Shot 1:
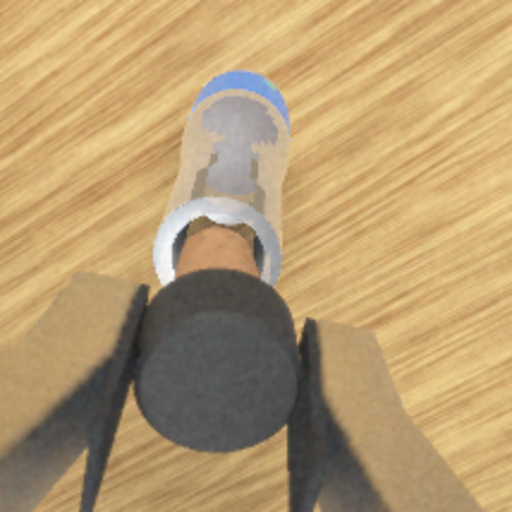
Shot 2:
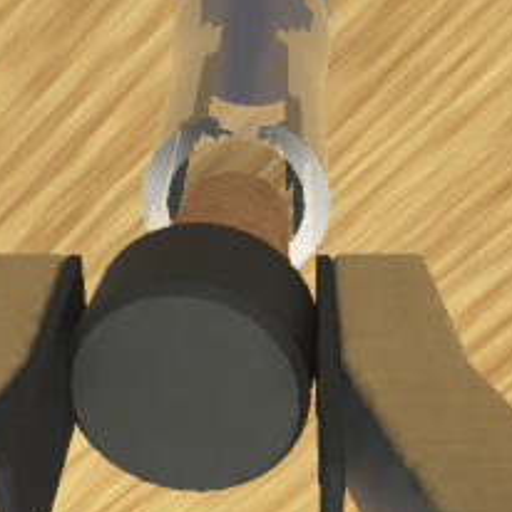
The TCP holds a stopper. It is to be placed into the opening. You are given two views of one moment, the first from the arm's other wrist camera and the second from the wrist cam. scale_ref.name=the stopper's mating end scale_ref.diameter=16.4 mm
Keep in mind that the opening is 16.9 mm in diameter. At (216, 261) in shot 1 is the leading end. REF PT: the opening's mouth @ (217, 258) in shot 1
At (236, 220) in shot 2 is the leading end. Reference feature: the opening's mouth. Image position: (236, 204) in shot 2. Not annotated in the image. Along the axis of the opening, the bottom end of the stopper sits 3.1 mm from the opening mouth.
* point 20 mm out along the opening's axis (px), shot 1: (209, 309)
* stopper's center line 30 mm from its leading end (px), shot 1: (218, 352)
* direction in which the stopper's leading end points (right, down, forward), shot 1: [-0.08, -0.53, 0.85]
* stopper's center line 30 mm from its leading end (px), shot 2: (199, 344)
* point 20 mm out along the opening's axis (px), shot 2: (228, 280)
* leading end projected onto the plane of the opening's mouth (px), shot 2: (237, 210)
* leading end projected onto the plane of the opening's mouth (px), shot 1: (217, 254)
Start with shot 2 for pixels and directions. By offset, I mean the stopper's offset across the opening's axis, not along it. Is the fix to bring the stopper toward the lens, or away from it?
Toward the lens, 0.8 mm.
